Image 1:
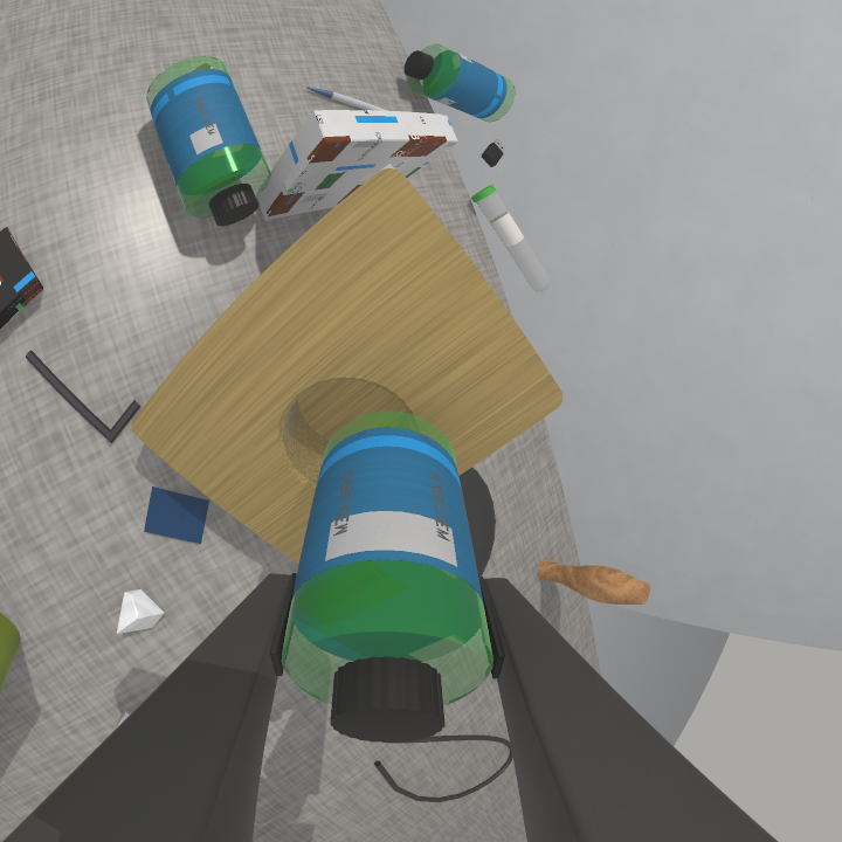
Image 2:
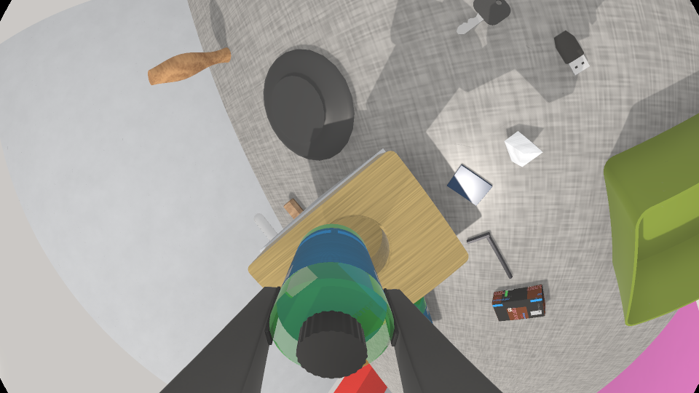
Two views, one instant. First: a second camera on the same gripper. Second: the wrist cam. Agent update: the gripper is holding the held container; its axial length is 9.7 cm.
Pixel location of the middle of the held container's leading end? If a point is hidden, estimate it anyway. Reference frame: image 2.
(332, 257)
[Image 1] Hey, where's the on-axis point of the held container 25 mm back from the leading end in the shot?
(388, 511)
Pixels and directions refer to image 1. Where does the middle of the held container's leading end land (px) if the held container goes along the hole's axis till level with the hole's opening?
(388, 445)
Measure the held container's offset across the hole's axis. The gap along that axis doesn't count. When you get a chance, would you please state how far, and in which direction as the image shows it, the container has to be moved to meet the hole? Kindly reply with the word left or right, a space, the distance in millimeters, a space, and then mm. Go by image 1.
left 16.1 mm
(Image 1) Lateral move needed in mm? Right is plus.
-16.1 mm
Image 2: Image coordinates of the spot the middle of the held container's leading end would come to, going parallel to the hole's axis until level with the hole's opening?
(333, 250)
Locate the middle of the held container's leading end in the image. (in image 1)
(389, 466)
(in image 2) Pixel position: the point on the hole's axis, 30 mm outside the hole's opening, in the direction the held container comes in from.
(356, 268)
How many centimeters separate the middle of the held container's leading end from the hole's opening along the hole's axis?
1.43 cm
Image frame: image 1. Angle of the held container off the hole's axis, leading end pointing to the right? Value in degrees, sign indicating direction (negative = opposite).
3
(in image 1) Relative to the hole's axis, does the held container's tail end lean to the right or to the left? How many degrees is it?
3° left
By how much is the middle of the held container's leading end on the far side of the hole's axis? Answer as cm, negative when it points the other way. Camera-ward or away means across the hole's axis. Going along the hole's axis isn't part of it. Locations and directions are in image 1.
0.04
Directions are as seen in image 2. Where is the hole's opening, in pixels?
(354, 252)
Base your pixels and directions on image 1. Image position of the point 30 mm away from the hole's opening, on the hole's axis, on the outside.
(344, 491)
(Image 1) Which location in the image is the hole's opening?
(348, 443)
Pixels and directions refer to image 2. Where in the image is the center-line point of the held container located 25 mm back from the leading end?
(332, 272)
